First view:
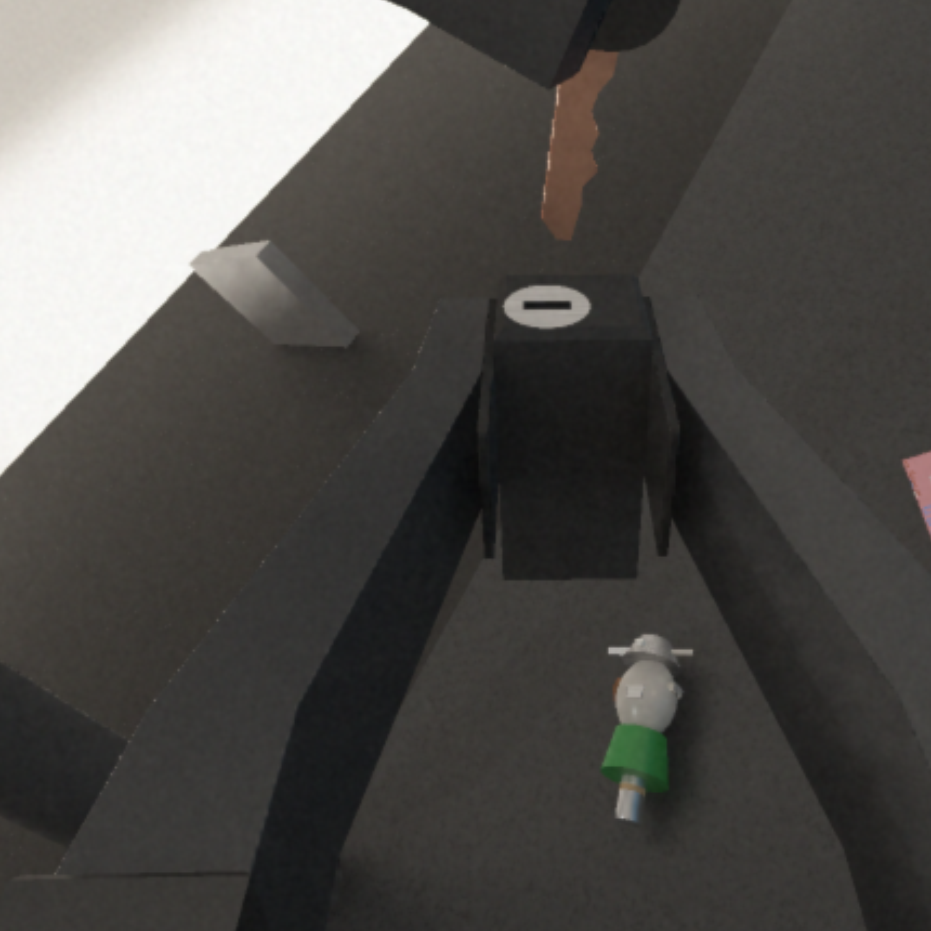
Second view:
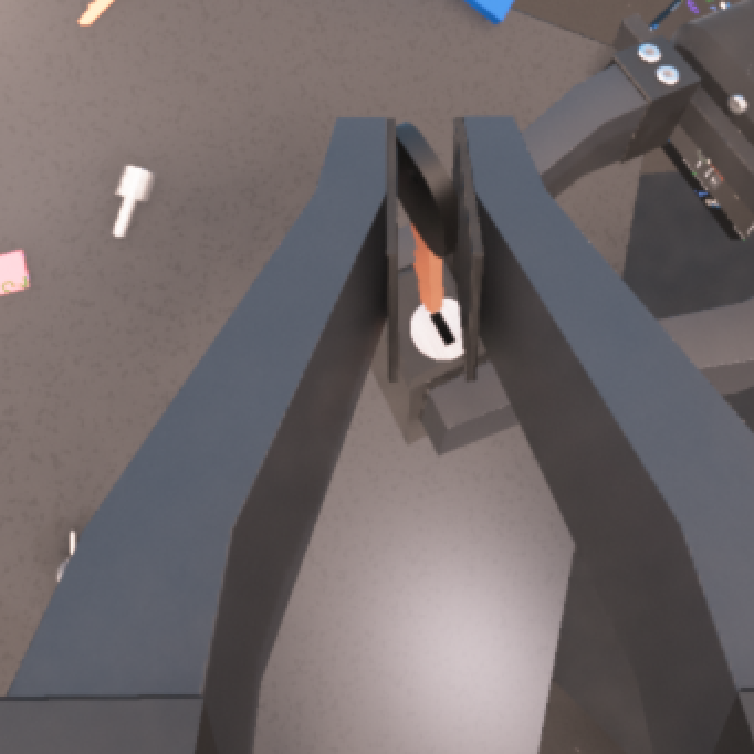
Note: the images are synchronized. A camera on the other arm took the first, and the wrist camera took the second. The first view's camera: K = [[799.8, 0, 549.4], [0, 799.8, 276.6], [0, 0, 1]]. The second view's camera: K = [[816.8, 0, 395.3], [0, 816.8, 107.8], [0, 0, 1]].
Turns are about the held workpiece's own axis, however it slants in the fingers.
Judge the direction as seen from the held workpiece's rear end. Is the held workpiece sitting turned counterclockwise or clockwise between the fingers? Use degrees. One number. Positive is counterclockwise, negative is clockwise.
+26.4
